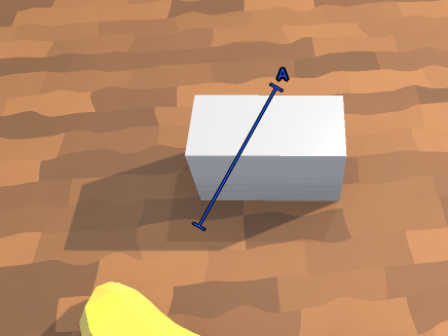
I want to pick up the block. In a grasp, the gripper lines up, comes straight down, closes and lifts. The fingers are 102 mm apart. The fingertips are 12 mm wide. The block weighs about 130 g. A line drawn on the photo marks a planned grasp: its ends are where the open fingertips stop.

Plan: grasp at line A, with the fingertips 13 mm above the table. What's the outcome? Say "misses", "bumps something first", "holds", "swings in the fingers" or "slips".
holds
